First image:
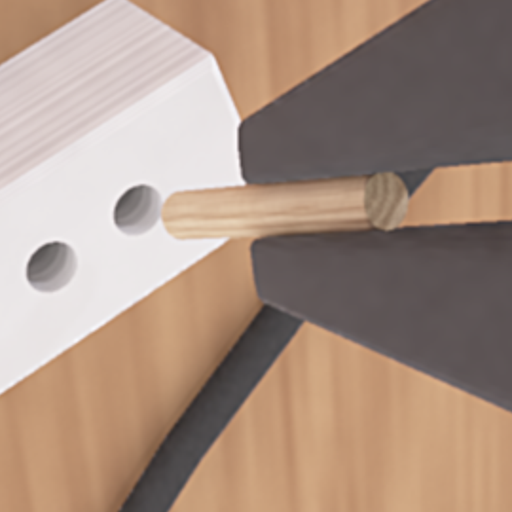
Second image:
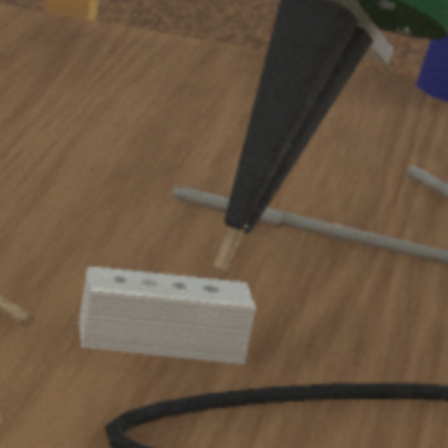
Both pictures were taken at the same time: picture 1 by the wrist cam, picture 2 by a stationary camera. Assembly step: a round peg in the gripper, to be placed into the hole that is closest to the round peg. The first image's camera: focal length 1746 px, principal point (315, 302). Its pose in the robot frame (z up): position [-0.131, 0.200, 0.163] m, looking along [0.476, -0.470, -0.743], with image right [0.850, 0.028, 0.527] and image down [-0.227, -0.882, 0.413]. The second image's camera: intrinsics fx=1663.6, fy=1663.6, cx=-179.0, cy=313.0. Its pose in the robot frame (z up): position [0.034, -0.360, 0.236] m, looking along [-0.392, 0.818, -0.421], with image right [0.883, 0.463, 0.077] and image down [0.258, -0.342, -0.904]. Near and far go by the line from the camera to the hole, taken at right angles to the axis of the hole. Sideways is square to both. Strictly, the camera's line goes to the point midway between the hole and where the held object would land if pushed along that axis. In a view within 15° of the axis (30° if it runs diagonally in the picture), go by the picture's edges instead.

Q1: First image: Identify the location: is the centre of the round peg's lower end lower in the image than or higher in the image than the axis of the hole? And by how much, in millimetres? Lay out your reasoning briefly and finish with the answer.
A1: Tip at (182, 215), hole at (138, 210)
Gap along the axis ≈ 6.8 mm
Pushed straight in, it lands at (147, 187)
Its miss has a component of 23.4 px up in the image
Scale that way ≈ 10.81 px/mm
Offset = 23.4 / 10.81 = 2.2 mm
Answer: higher, 2.2 mm
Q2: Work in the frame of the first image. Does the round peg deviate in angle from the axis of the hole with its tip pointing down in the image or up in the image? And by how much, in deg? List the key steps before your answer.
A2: Tip at (182, 215)
20 mm back along its center line: (318, 205)
If it were straight, that would be at (298, 308)
The difference has a component of 92.0 px up in the image
At about 12.39 px/mm, that's 92.0 / 12.39 = 7.4 mm
Its tail end leans asin(7.4 / 20) = 22° that way, so its tip points down in the image
Answer: down, 22°
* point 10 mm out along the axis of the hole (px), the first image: (189, 252)
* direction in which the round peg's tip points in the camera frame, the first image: [-0.61, 0.00, 0.79]
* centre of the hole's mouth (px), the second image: (210, 289)
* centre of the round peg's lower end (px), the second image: (219, 268)
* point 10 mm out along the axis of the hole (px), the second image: (216, 260)
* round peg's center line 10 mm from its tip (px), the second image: (232, 238)
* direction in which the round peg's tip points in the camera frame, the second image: [-0.37, 0.92, 0.12]
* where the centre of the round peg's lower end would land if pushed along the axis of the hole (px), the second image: (215, 287)
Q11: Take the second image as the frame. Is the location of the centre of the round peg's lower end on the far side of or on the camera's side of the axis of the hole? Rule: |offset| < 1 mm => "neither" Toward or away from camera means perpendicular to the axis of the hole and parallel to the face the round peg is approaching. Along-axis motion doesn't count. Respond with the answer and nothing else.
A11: far side
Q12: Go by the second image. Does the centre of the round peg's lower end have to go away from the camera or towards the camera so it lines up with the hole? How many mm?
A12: towards, 1.8 mm
